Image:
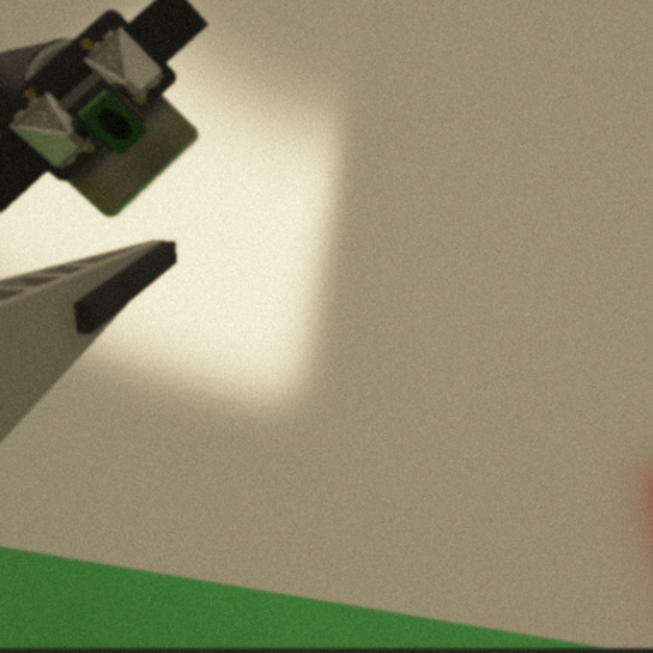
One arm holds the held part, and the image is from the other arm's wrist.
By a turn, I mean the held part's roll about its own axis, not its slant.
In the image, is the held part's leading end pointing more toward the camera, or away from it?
toward
